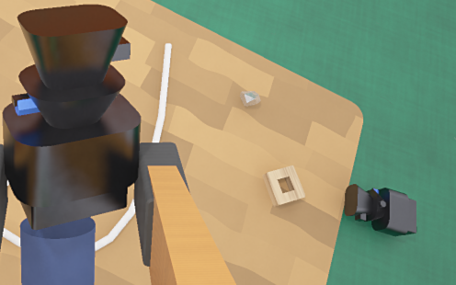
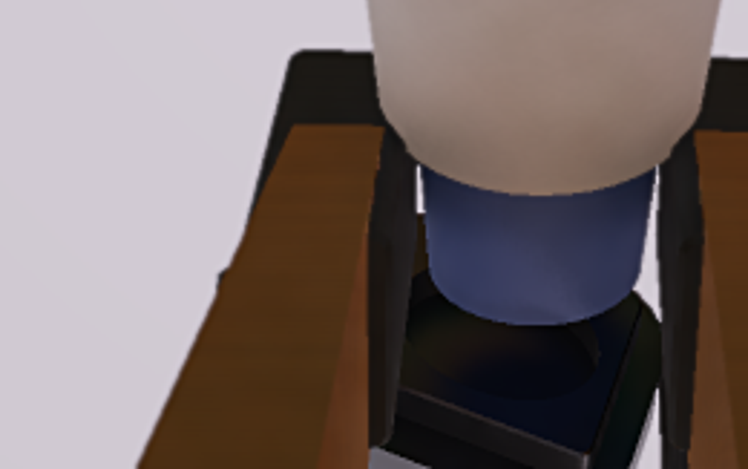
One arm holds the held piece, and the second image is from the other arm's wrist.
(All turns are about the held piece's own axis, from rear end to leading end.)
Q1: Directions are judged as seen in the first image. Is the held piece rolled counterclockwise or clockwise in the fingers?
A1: counterclockwise
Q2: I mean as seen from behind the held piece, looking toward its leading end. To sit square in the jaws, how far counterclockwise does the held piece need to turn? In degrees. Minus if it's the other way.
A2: -19
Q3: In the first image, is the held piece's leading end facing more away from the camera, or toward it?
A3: away
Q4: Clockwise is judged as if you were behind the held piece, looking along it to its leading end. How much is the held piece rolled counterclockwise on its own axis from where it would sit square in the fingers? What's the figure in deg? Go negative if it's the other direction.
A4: 19
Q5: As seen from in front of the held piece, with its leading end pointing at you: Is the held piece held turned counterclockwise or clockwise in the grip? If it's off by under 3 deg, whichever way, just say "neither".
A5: clockwise
